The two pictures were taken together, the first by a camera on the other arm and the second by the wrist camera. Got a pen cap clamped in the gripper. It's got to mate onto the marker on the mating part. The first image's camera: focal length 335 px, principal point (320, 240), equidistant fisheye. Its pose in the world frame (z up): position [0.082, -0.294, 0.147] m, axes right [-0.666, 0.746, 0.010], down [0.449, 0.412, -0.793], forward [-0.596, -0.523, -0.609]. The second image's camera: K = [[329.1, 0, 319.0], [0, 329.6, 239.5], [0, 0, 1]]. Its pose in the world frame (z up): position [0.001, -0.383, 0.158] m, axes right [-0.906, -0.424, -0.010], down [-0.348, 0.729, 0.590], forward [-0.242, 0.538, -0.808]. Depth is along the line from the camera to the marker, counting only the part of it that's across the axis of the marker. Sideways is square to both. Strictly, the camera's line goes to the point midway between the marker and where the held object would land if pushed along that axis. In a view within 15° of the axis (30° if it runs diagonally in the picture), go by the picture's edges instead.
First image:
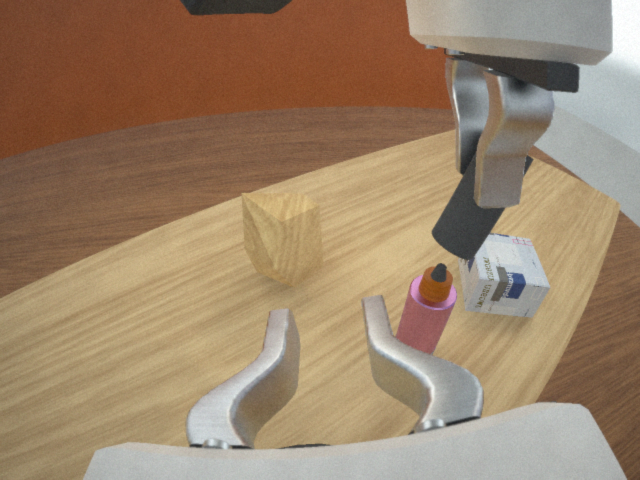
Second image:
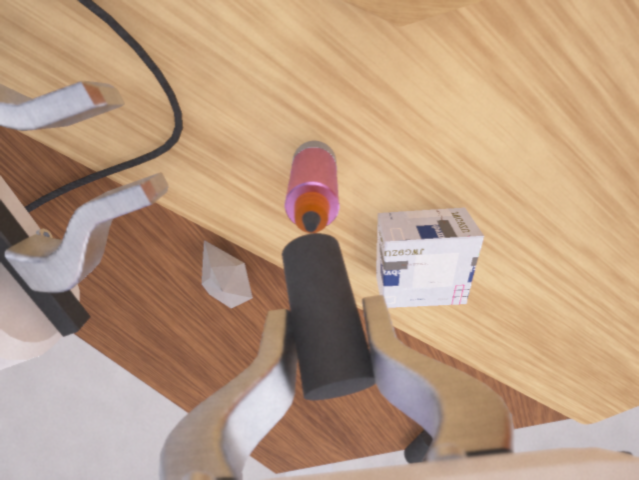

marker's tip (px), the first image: (441, 266)
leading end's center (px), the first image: (452, 244)
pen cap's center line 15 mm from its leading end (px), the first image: (472, 212)
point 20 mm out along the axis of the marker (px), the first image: (453, 226)
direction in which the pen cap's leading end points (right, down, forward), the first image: [-0.36, 0.80, 0.48]
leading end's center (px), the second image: (310, 250)
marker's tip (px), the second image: (310, 227)
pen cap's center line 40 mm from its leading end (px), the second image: (337, 373)
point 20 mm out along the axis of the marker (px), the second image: (308, 263)
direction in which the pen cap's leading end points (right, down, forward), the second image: [-0.19, -0.80, 0.57]
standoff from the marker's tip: 12 mm
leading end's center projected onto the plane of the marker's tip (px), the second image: (311, 231)
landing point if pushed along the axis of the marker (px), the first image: (445, 266)

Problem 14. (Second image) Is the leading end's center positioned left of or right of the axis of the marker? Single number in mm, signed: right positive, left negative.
0

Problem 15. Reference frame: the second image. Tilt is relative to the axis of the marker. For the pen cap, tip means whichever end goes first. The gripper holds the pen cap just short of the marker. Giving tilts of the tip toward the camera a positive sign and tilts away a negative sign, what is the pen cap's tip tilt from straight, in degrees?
+17°

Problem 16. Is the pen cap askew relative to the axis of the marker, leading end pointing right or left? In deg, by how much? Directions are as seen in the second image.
left, 13°

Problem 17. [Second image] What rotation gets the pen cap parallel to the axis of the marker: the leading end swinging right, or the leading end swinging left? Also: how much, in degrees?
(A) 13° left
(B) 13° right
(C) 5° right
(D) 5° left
B

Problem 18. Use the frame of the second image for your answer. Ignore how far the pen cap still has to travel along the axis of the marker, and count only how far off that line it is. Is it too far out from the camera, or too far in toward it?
Too far out from the camera, 2 mm.
